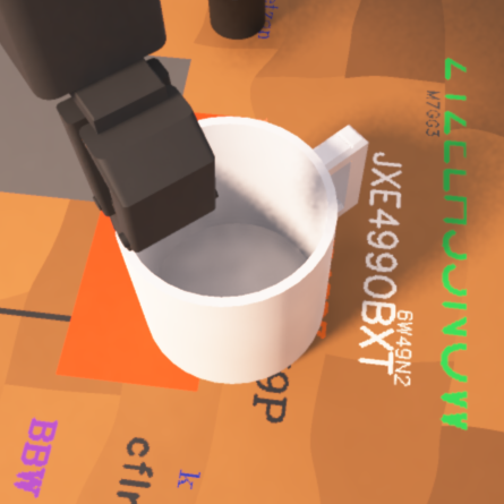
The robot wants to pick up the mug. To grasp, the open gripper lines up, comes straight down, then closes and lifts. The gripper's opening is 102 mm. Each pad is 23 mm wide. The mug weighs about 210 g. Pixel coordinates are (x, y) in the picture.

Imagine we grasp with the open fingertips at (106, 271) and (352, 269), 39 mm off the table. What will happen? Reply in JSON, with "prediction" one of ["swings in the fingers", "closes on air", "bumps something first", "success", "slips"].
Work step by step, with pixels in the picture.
Way in: clear.
The fingers overlap it by 41 mm from their tips.
Width at the pads: 82 mm
Once gripped, the pads press on it head-on.
Weight: about 210 g
Center of mass: (242, 256), 10 mm horizontally from the middle of where it's gripped
The pads can hold that.
Answer: {"prediction": "success"}
